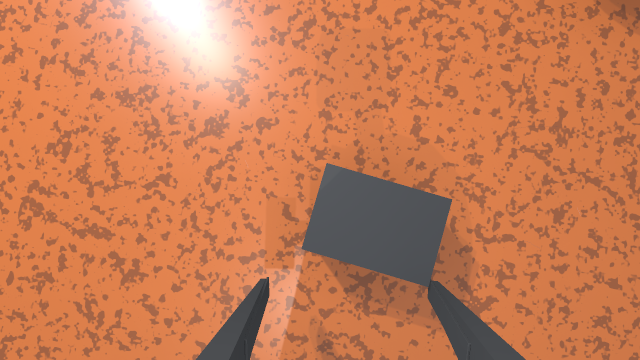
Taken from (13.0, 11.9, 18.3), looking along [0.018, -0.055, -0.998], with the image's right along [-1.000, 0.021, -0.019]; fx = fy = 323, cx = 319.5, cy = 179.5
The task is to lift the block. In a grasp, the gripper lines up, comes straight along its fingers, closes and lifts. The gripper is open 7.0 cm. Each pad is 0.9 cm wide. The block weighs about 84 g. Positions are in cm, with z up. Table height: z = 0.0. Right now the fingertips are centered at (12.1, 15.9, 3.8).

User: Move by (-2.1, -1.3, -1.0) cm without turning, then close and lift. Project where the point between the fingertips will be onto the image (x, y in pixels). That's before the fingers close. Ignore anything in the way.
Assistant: (389, 252)

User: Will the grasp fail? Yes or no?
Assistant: Yes

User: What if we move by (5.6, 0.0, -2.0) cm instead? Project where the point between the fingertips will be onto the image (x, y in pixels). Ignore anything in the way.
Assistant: (235, 278)

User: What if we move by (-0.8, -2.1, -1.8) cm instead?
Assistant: (359, 233)

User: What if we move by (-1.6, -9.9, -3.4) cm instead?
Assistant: (368, 91)

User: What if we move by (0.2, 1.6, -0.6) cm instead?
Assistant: (343, 318)

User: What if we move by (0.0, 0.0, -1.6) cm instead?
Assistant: (346, 278)
